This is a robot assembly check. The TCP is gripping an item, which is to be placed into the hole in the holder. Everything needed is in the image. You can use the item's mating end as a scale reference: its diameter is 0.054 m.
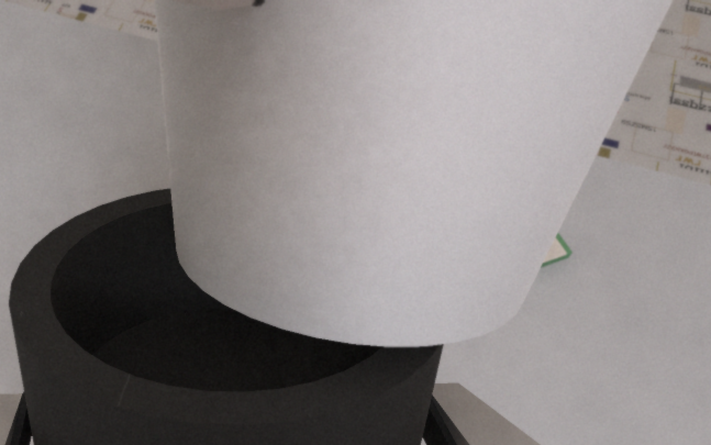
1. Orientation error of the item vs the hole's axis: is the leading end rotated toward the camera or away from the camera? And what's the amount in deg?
toward, 6 deg
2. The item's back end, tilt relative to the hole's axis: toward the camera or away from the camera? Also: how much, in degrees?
away, 6 deg
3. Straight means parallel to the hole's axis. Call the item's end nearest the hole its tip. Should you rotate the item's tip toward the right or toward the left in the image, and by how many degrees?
Toward the right, 3°
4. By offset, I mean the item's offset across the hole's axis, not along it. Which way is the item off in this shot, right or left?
It's off to the right.
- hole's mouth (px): [228, 277]
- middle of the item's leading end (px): [346, 256]
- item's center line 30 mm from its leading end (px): [381, 60]
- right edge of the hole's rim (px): [406, 289]
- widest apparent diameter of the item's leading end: 350 px
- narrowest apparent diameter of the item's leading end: 143 px
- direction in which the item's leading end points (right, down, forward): [-0.07, 0.86, 0.51]
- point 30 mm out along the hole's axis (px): [232, 94]
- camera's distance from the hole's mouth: 12.5 cm
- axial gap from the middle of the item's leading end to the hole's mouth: 0.40 cm
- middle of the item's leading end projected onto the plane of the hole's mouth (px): [343, 277]
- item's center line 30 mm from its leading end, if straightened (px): [370, 65]
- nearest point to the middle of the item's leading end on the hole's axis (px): [228, 256]
